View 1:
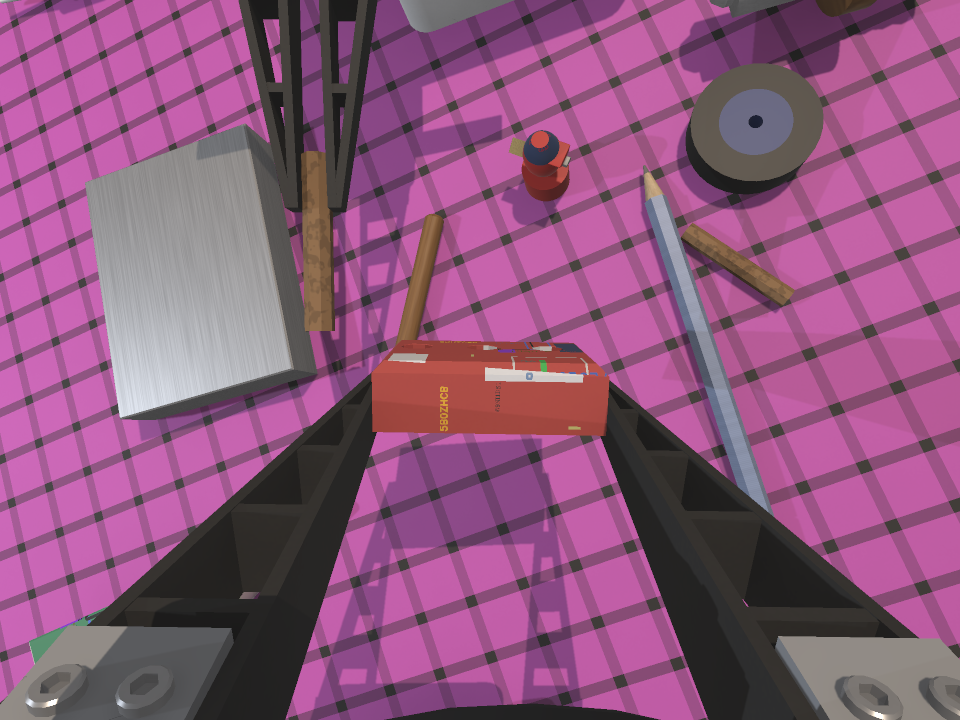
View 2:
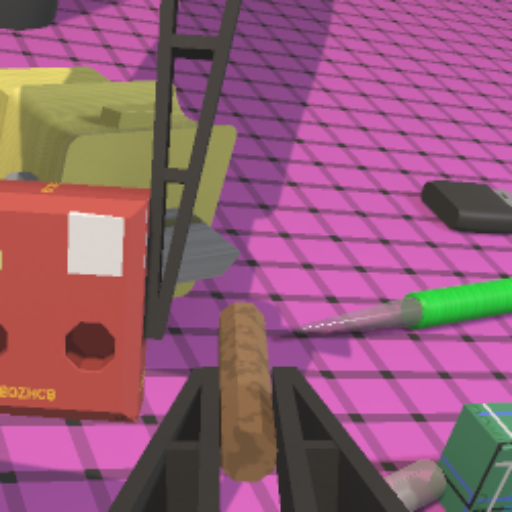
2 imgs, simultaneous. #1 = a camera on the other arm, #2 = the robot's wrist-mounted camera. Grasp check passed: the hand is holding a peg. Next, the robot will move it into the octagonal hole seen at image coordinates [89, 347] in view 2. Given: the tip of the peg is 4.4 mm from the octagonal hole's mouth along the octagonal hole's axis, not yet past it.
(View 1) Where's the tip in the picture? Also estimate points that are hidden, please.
(320, 331)

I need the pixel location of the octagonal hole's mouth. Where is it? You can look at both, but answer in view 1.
(417, 346)

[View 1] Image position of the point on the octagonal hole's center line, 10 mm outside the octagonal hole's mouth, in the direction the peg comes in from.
(417, 307)

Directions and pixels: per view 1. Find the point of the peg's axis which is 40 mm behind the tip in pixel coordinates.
(316, 165)

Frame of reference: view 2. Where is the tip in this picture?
(241, 322)

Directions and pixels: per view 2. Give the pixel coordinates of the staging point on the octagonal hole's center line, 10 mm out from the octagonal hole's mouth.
(81, 365)

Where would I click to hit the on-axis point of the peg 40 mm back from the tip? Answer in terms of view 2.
(247, 447)

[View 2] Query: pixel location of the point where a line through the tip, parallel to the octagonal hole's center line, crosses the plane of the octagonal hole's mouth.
(241, 315)

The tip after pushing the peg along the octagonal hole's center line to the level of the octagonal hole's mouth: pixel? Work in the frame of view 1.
(320, 348)

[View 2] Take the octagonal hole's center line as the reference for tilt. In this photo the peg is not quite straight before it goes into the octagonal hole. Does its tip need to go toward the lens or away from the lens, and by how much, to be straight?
Away from the lens, 7°

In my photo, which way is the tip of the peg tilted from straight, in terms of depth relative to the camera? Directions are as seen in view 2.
Toward the camera

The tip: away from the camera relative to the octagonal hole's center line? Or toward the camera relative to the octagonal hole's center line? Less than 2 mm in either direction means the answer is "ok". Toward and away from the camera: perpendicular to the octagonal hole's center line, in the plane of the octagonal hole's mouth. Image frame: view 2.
Toward

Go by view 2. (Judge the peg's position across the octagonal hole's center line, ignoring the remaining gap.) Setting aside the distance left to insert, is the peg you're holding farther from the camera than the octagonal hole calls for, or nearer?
Nearer

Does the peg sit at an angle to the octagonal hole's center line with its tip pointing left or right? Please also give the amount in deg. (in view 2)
Left, 3°

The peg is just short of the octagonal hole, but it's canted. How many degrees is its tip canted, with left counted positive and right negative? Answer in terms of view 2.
+3°

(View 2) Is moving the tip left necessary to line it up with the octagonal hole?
Yes

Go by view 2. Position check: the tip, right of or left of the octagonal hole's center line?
Right
